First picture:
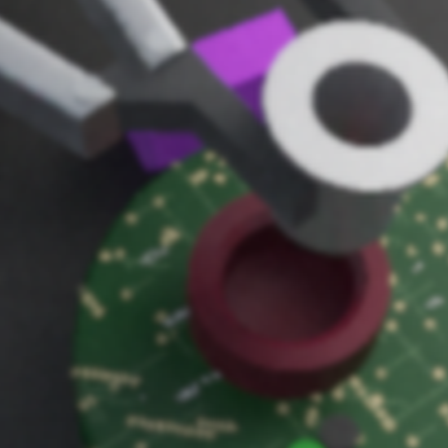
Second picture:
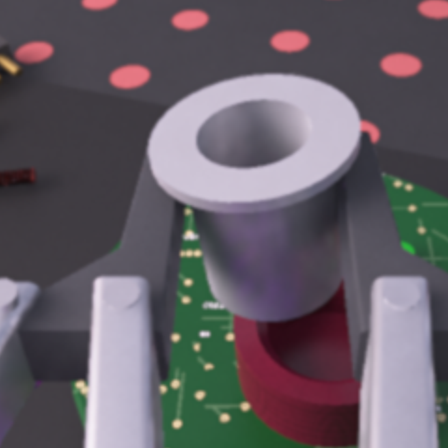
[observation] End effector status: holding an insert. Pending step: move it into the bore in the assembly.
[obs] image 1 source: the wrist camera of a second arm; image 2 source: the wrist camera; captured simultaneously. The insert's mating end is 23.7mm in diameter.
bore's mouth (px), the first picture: x=289, y=276
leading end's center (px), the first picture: x=331, y=193
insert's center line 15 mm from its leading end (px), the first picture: x=346, y=149
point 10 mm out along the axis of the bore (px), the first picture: x=293, y=251
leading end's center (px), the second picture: x=276, y=268
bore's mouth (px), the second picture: x=331, y=319
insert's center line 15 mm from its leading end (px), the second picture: x=265, y=203
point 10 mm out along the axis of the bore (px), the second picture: x=332, y=284
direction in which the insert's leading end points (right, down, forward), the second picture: [0.13, 0.76, 0.63]
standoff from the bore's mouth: 17 mm
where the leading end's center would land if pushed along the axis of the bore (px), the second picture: x=279, y=330
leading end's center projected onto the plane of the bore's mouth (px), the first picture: x=323, y=238

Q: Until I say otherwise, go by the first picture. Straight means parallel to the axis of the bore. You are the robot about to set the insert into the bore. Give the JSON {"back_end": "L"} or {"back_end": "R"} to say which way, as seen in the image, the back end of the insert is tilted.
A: {"back_end": "R"}

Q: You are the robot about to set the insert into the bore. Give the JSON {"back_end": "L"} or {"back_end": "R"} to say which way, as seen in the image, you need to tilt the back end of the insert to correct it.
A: {"back_end": "L"}

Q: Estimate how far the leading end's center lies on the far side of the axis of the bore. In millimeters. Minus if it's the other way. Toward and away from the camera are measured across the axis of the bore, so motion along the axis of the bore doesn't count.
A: +9

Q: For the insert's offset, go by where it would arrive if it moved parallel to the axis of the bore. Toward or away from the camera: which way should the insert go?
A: Toward the camera

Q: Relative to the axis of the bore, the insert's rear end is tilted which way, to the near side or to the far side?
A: far side

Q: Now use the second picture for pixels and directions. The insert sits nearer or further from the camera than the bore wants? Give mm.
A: Nearer, 3 mm.

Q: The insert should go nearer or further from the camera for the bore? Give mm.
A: Further, 3 mm.
